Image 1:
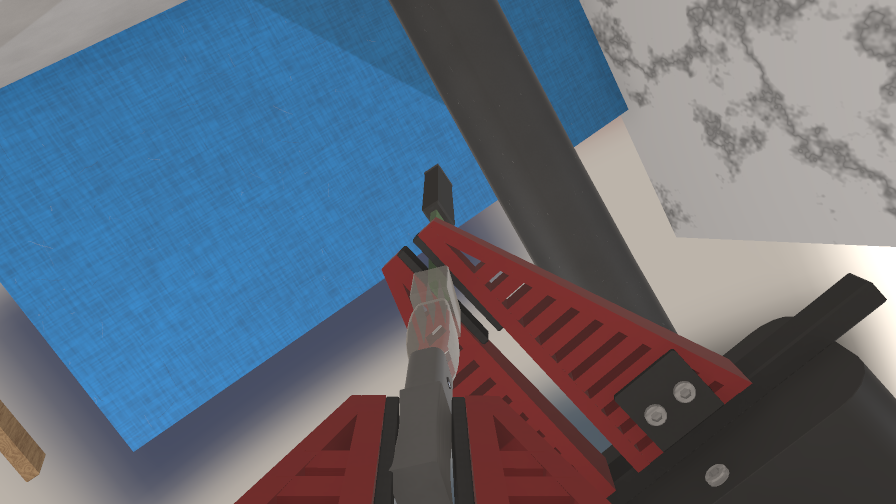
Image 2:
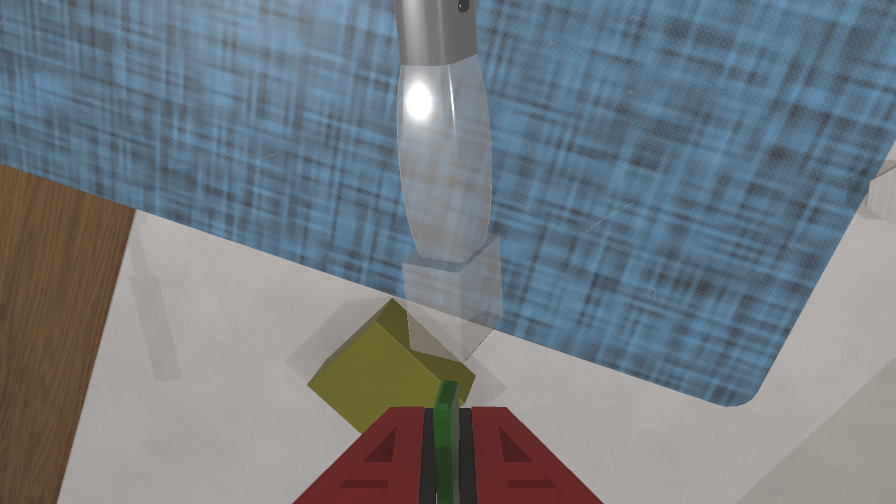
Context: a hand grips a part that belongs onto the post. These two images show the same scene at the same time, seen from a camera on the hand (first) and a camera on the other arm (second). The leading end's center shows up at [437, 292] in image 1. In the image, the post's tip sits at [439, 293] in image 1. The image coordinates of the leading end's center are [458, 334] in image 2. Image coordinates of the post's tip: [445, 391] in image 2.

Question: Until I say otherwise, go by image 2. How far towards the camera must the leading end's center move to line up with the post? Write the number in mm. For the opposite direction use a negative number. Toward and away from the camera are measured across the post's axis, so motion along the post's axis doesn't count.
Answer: 2

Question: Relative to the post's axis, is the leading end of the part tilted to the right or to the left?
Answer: Right

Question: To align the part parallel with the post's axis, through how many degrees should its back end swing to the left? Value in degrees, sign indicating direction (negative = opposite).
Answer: -2

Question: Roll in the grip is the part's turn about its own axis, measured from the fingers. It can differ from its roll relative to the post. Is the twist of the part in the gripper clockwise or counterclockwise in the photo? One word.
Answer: counterclockwise

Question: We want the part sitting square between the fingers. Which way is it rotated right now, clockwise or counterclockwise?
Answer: Right now it's rotated counterclockwise, by 16°.

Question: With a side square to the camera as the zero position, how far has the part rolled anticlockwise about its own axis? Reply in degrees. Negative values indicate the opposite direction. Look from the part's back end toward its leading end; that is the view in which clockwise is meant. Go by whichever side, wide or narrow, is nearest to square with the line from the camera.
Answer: -30

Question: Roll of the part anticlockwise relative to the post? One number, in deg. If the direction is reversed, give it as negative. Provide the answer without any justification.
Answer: -18

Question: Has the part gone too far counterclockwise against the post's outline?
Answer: No

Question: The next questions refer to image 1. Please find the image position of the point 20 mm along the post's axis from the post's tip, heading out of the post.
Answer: [439, 333]

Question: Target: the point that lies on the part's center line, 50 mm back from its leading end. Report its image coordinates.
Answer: [425, 438]

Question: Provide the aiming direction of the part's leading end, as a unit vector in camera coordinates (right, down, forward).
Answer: [0.02, -0.33, 0.94]

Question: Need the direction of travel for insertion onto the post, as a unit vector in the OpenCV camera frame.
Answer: [-0.01, -0.31, 0.95]

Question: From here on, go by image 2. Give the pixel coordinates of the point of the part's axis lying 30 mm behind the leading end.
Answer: [440, 78]

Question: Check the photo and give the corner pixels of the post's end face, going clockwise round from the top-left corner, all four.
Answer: [444, 380], [453, 380], [446, 403], [437, 403]

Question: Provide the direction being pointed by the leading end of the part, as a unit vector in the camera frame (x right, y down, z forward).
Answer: [0.06, 0.90, 0.43]

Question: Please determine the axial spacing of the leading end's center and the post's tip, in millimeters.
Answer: 7 mm

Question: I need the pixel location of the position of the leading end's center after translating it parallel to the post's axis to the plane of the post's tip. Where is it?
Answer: [459, 380]

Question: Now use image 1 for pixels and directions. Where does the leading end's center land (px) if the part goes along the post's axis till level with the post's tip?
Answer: [437, 280]

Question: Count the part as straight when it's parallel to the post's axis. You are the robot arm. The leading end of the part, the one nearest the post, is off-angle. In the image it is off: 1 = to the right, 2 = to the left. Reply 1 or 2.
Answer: 1

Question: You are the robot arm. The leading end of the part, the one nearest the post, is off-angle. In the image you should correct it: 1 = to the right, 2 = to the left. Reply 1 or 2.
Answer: 2
